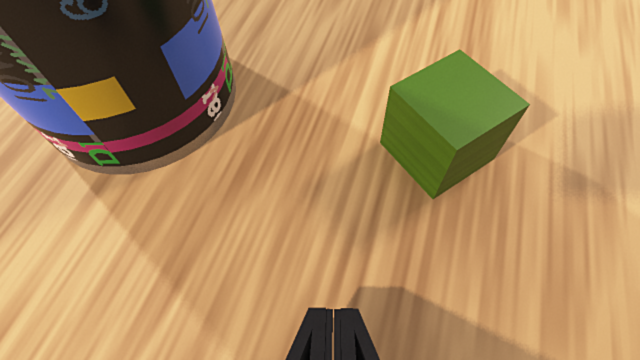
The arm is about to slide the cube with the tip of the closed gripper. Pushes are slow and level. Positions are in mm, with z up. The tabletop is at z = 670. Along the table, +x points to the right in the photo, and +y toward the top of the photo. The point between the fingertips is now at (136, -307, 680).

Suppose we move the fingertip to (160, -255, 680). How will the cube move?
It slides, and turns clockwise by about 15° (seen from above).

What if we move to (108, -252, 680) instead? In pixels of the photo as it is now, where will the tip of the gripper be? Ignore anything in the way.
(236, 132)

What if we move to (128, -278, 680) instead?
(299, 208)
